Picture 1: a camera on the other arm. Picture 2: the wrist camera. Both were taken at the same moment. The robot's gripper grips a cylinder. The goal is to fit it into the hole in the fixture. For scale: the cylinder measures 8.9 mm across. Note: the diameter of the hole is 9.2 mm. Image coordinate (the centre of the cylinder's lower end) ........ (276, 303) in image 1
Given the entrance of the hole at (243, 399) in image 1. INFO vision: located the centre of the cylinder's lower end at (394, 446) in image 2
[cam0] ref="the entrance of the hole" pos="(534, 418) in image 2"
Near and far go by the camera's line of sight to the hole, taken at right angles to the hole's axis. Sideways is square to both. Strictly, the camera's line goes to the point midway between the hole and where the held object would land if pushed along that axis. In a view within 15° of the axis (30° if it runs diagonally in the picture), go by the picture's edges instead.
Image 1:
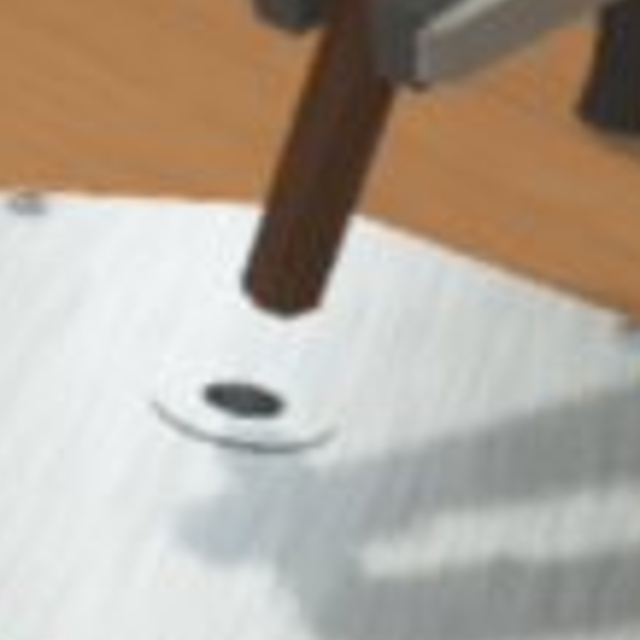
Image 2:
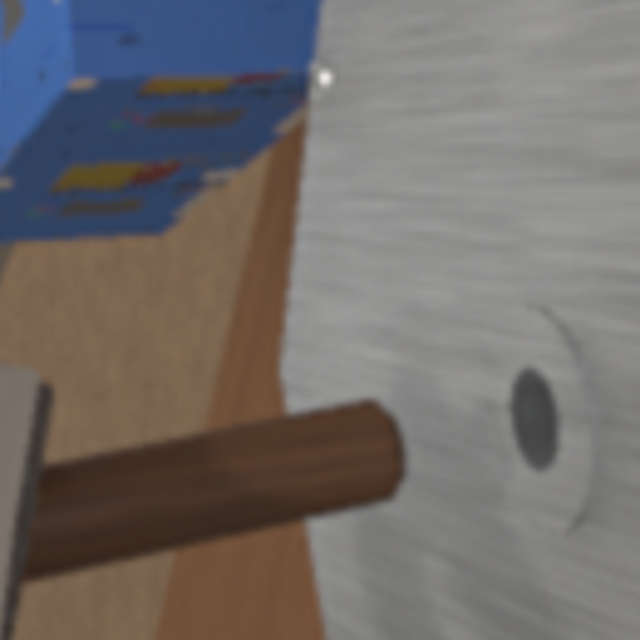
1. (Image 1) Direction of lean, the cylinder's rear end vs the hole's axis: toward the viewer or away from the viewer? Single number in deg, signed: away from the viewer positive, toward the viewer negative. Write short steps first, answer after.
If it were straight, the cylinder would be seen about 65° from end-on
It's seen about 61° from end-on
Its rear end leans 65 - 61 = 4° toward the viewer, so its tip points away from the viewer
=> -4

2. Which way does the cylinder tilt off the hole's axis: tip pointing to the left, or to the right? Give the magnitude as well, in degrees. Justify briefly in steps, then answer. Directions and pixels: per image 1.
Tip at (276, 303)
30 mm back along its center line: (359, 59)
If it were straight, that would be at (331, 44)
The difference has a component of 30.8 px to the right
At about 10.35 px/mm, that's 30.8 / 10.35 = 3.0 mm
Its rear end leans asin(3.0 / 30) = 6° that way, so its tip points to the left
=> left, 6°

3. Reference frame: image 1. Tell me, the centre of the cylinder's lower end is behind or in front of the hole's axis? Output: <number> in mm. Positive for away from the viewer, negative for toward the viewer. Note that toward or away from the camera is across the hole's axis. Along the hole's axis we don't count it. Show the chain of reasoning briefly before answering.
Image 1: tip at (276, 303), hole at (243, 399)
Image 2: tip at (394, 446), hole at (534, 418)
Let g be the gap along the axis, d the offset away from image 1's camera, and s the offset to the right in image 1
s ≈ 1.3 mm
In image 1 it looks 10.9 mm out along the axis: 0.89 g + 0.45 d = 10.9
In image 2 it looks 13.0 mm out along the axis: 0.88 g - 0.48 d + 0.04 s = 13.0
Solving: g = 13.4 mm, d = -2.3 mm
=> -2.3
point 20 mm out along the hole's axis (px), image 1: (277, 237)
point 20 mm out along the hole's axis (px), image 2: (336, 439)
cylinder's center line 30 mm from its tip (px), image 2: (70, 515)
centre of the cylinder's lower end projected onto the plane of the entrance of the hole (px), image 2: (523, 432)
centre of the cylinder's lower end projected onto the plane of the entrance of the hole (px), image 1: (253, 411)

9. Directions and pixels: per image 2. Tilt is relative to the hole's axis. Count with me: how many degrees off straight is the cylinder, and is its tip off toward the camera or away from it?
5 degrees, toward the camera.

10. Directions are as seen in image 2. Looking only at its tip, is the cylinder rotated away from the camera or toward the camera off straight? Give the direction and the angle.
Toward the camera, 5°
